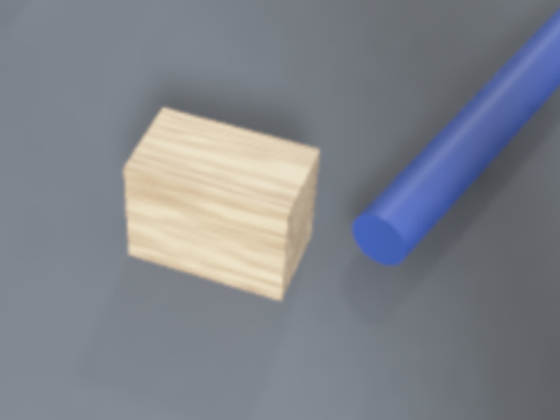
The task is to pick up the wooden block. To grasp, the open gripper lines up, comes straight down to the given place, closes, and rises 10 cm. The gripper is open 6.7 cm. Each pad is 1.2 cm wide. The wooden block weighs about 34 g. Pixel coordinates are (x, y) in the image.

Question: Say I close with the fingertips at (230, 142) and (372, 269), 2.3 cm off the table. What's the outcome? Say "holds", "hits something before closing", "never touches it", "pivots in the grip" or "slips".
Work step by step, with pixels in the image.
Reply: Way in: clear.
The fingers overlap it by 1.4 cm from their tips.
They meet a corner or a slope.
That's too steep for friction to hold.
Answer: slips
